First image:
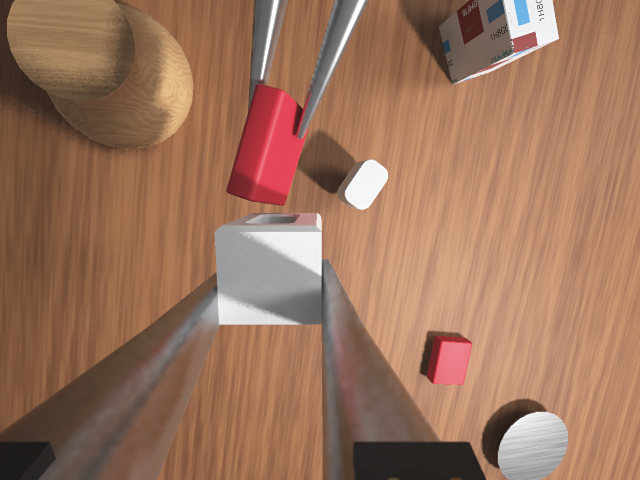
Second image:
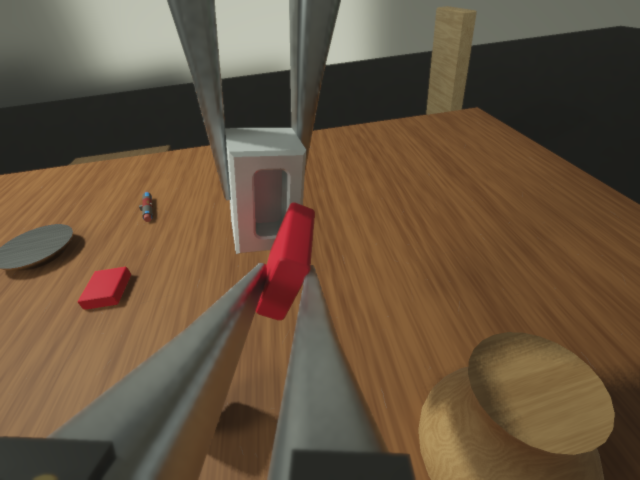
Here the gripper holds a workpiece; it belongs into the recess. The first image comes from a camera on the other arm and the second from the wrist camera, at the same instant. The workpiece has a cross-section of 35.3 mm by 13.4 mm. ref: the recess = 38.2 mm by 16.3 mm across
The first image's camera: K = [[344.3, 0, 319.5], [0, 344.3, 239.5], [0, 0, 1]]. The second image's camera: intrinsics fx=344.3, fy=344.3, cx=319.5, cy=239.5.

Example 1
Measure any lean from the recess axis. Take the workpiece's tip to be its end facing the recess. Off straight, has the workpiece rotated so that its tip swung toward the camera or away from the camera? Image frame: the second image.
Away from the camera

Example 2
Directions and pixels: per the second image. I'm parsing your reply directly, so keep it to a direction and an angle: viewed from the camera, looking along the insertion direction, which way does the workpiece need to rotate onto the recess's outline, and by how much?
counterclockwise 18°

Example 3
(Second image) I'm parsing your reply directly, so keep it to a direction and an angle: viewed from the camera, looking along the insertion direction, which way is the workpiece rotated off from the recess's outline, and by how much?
clockwise 18°

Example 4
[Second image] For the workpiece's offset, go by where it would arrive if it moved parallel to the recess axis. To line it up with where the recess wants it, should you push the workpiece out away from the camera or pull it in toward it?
Pull in

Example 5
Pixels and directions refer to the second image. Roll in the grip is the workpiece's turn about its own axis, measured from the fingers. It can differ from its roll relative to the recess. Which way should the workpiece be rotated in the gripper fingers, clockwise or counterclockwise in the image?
Counterclockwise

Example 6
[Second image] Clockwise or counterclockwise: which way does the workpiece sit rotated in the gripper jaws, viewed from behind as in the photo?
Clockwise

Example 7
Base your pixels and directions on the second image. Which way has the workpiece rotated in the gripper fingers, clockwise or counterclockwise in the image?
Clockwise

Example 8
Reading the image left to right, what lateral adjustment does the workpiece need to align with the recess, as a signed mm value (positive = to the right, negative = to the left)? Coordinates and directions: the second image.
-5.3 mm

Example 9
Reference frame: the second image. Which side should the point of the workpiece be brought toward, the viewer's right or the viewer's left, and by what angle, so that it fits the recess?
The viewer's left, 17°

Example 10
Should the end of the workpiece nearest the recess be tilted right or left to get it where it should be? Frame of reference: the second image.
left

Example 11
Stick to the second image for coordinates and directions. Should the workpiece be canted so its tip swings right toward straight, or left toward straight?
Left
